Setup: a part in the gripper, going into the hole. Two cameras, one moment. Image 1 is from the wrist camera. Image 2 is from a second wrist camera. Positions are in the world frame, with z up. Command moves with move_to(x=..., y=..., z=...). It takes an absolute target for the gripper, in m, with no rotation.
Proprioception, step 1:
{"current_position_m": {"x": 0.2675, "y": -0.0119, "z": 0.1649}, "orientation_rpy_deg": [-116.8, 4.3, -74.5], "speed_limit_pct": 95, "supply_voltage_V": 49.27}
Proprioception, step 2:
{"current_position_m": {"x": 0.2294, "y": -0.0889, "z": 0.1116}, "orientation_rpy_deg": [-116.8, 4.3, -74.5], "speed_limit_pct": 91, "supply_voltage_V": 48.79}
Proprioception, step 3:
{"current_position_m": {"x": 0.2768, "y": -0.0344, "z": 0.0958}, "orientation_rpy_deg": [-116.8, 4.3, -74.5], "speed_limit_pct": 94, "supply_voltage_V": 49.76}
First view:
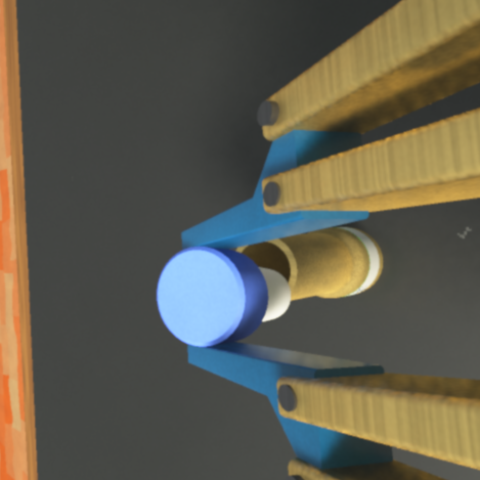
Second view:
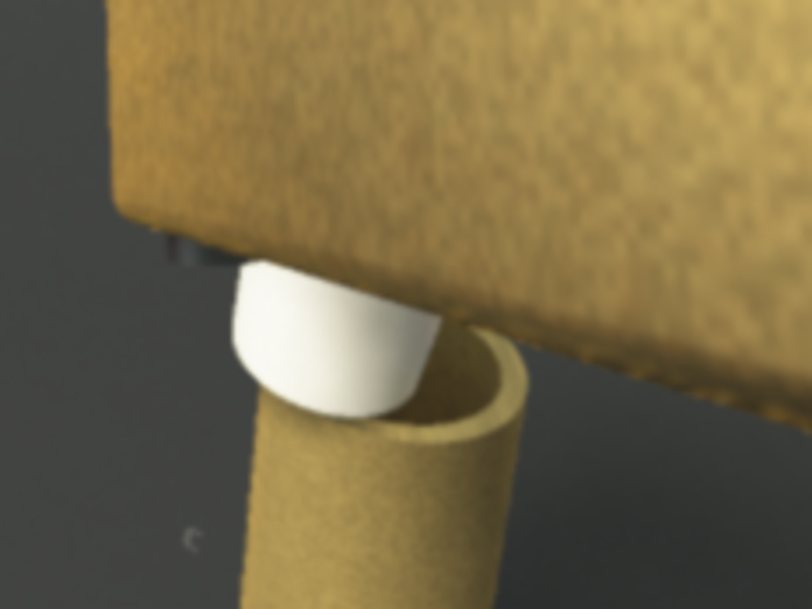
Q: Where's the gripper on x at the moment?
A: 0.2768
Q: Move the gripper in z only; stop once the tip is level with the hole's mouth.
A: move_to(x=0.2768, y=-0.0344, z=0.0926)
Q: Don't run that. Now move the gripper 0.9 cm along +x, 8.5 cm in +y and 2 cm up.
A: move_to(x=0.2858, y=0.0506, z=0.1158)
